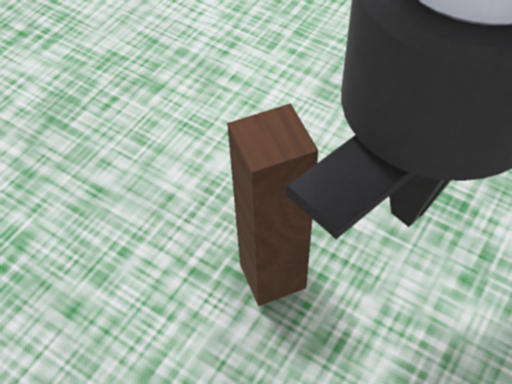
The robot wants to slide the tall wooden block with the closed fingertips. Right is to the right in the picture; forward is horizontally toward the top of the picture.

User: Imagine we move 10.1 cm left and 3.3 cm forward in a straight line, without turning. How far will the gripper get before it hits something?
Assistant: About 3.3 cm
